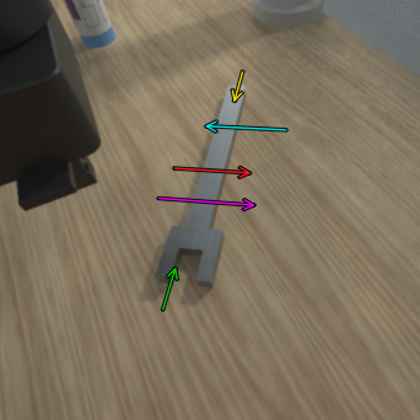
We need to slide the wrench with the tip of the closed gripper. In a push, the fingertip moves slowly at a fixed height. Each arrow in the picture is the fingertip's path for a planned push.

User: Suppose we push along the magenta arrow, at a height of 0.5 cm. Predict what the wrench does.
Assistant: It slides, and turns counterclockwise by about 30° (seen from above).
